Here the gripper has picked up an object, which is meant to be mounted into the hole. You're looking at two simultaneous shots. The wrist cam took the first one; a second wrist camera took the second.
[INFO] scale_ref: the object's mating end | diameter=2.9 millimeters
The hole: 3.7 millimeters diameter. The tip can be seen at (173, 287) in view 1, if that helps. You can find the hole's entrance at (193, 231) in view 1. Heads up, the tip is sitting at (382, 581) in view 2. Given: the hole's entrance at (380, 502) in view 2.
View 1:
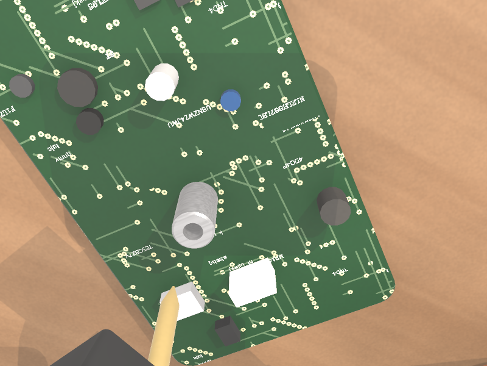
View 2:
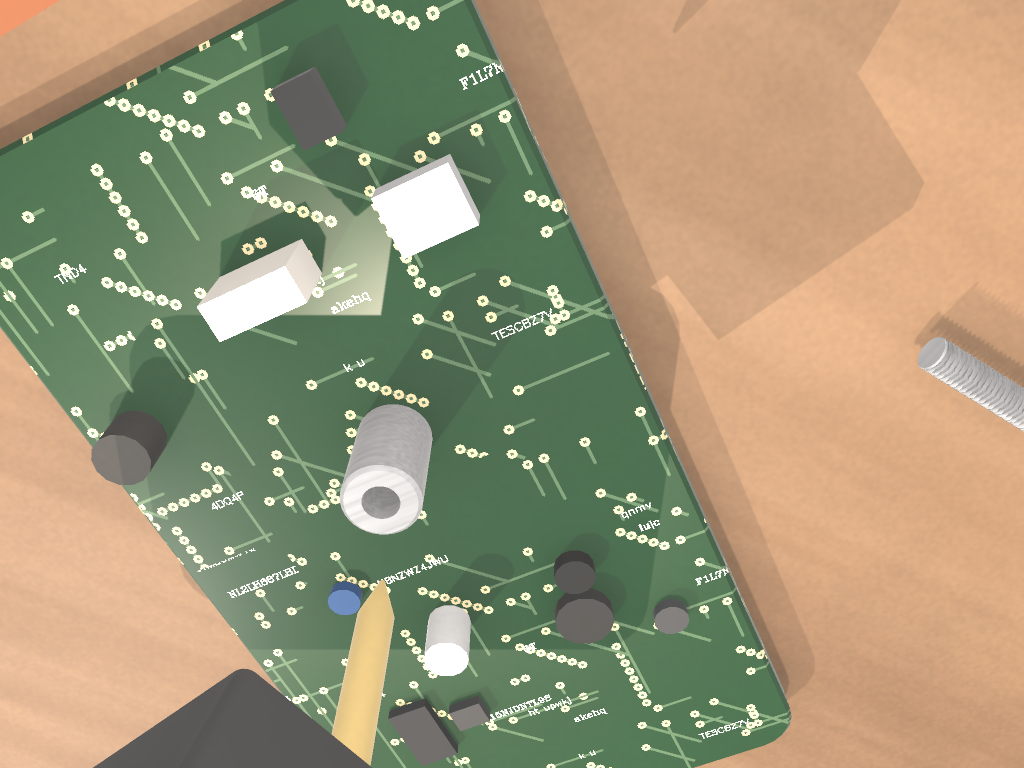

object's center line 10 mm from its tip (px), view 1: (164, 332)
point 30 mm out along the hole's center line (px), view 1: (171, 356)
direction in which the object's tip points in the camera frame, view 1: [0.00, -0.45, 0.89]
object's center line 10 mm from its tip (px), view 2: (366, 669)
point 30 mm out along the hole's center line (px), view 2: (327, 751)
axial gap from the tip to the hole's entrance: 13.9 mm
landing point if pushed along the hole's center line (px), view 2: (400, 488)
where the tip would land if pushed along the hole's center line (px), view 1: (183, 239)
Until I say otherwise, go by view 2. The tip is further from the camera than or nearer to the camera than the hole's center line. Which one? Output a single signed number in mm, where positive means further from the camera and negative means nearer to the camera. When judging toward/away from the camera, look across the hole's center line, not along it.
-2.0
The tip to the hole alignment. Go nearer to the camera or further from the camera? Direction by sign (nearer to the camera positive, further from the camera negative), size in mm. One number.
-2.0
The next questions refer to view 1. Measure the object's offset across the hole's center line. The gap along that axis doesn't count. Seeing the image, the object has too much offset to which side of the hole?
The left
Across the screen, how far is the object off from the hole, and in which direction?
1.6 mm to the left
